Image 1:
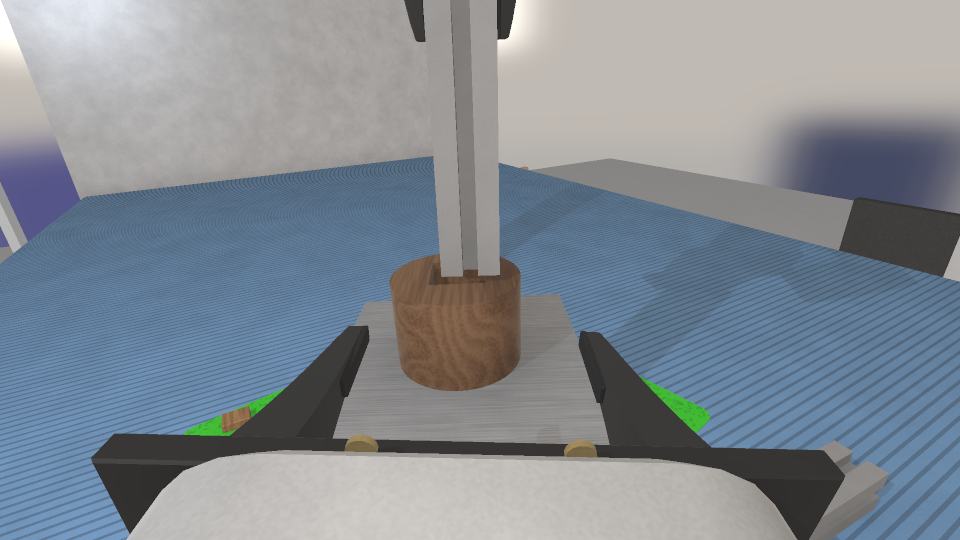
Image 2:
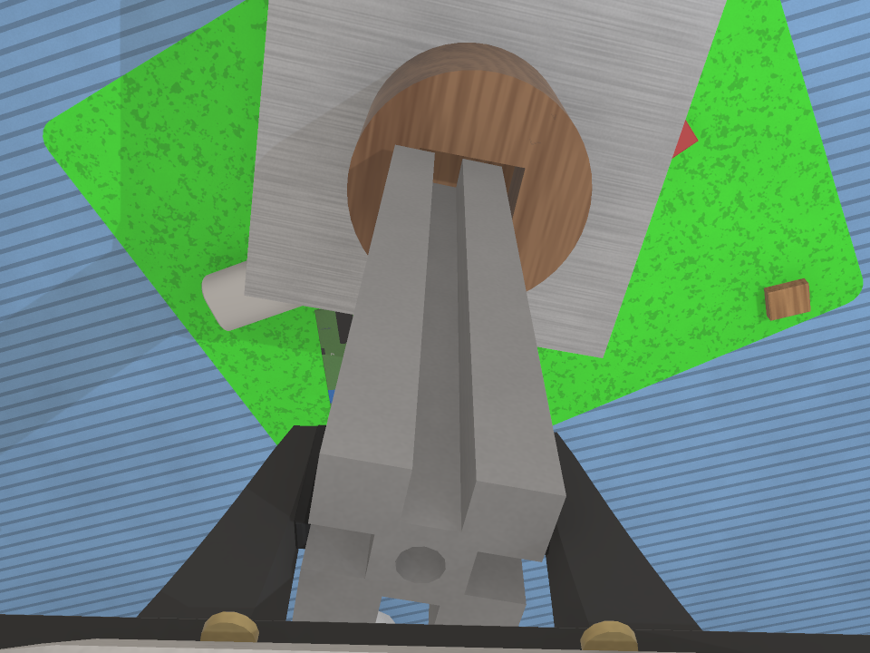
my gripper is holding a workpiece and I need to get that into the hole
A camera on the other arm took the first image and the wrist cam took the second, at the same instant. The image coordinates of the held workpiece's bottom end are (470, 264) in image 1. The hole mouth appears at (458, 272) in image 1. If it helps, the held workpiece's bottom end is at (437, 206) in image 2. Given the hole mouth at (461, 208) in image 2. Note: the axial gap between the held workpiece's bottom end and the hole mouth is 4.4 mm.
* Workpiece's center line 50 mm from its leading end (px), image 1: (467, 172)
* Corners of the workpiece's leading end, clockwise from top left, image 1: (445, 255), (497, 254), (499, 275), (441, 276)
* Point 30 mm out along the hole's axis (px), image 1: (454, 219)
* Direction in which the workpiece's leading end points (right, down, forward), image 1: [0.03, 0.92, 0.39]
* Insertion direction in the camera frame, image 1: [0.04, 0.92, 0.39]
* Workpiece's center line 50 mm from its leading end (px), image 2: (434, 281)
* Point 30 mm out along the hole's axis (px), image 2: (464, 248)
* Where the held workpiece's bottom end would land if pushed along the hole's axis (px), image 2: (437, 201)
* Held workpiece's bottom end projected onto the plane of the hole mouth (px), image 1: (471, 272)

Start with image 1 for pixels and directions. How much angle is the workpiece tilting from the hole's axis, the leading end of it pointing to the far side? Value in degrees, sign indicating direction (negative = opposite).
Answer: 0

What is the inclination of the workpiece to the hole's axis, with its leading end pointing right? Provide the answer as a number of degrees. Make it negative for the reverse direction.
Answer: -1

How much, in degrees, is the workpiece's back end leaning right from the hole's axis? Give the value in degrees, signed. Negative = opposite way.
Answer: +1

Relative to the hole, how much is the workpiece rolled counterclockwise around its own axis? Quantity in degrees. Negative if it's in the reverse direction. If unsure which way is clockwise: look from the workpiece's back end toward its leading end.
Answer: -1

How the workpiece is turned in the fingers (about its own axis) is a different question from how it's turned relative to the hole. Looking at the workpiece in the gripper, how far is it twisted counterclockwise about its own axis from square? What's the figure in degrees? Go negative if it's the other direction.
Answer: -10

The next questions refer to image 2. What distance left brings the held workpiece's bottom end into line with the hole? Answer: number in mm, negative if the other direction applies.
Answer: -7

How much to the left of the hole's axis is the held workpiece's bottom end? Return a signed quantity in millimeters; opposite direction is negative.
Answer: +7
